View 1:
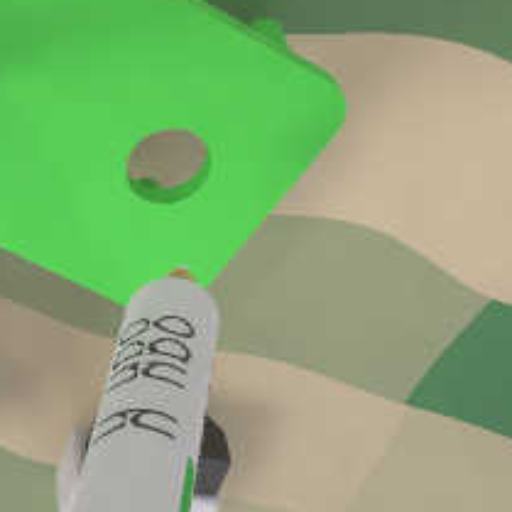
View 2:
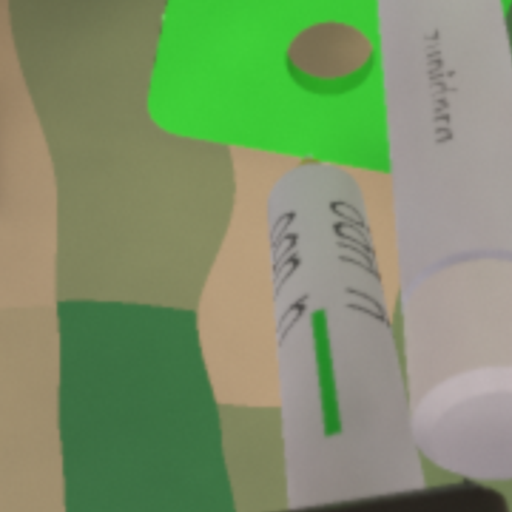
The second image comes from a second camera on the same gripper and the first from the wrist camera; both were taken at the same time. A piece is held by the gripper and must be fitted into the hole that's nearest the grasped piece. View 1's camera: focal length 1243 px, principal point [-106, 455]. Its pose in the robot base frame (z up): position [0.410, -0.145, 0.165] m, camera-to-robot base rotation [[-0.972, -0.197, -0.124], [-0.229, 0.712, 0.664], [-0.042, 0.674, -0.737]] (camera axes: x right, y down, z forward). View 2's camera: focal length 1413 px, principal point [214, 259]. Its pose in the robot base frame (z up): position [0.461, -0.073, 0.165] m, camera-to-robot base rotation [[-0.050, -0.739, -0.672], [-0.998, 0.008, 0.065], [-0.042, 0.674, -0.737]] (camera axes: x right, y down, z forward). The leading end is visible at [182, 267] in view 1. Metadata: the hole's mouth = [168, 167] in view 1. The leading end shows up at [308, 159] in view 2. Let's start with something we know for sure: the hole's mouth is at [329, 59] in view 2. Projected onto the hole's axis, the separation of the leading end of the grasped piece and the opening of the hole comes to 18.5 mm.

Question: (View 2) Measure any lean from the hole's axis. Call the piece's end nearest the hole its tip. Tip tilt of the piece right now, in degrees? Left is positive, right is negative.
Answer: +3°
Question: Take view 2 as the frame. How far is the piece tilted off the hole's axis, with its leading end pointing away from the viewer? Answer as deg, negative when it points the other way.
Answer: 15
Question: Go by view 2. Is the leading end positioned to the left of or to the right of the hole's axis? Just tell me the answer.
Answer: Left
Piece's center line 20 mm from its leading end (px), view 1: [164, 354]
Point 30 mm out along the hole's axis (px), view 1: [201, 307]
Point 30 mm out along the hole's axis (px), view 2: [335, 224]
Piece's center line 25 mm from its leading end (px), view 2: [323, 265]
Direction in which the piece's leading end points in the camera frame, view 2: [0.00, -0.46, 0.89]
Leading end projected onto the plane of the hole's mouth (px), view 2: [307, 63]
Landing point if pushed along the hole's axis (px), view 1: [163, 186]
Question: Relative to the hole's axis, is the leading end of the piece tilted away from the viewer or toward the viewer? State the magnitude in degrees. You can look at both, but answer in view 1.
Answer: 11 deg away
